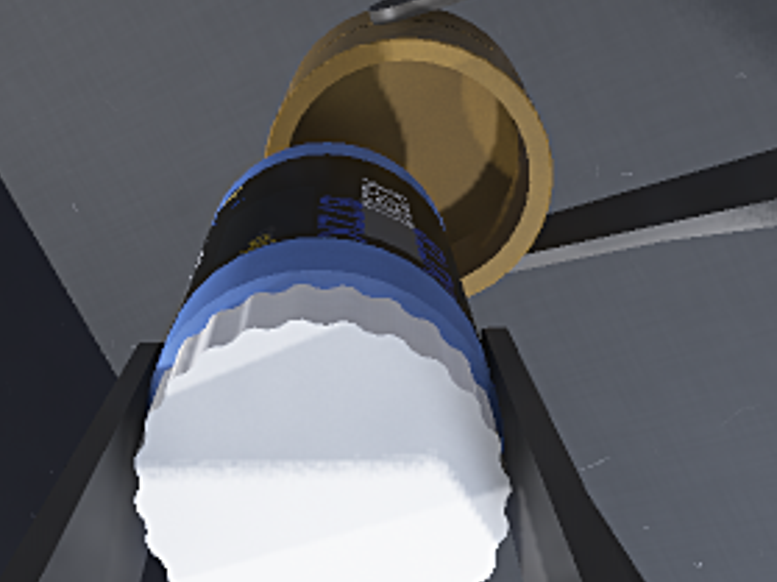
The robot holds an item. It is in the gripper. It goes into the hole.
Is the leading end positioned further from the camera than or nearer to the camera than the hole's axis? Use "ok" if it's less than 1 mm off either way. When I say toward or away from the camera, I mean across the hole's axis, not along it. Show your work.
Leading end at [326, 255], hole at [404, 178]
Gap along the axis ≈ 11.5 mm
Pushed straight in, it lands at [330, 235]
Its miss has a component of 64.3 px further from the camera
Scale that way ≈ 4.34 px/mm
Offset = 64.3 / 4.34 = 14.8 mm
Answer: Further
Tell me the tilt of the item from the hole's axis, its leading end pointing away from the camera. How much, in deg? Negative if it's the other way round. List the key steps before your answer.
Leading end at [326, 255]
50 mm back along its center line: [323, 357]
If it were straight, that would be at [307, 370]
The difference has a component of 14.5 px nearer to the camera
At about 5.5 px/mm, that's 14.5 / 5.5 = 2.6 mm
Its back end leans asin(2.6 / 50) = 3° that way, so its leading end points further from the camera
Answer: 3
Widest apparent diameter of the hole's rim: 245 px
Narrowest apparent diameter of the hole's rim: 228 px
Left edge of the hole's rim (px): [285, 167]
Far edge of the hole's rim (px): [394, 288]
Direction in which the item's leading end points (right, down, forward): [0.12, -0.20, 0.97]
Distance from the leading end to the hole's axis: 21.1 mm
